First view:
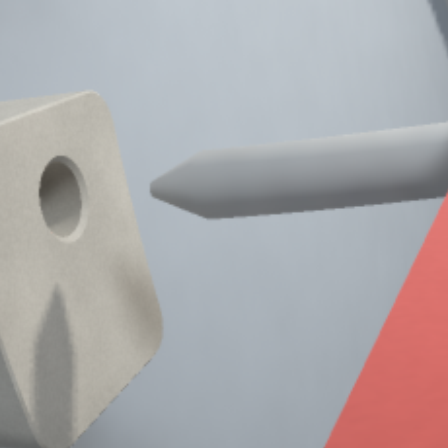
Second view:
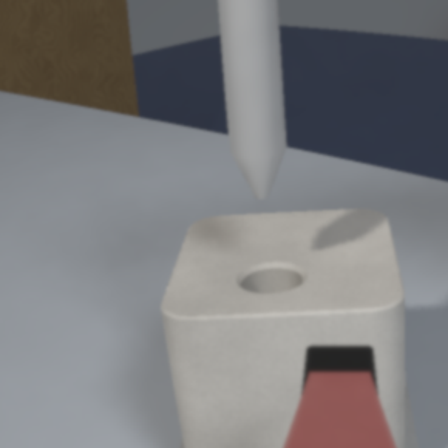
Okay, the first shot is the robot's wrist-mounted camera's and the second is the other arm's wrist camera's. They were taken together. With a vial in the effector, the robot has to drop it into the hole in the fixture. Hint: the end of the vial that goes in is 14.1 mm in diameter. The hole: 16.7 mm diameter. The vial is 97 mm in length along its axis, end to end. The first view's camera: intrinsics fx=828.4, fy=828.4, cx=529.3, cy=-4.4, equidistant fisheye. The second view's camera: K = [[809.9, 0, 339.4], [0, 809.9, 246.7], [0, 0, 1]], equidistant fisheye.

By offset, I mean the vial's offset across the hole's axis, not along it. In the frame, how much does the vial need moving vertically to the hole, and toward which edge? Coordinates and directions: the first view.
0.8 mm, toward the bottom edge
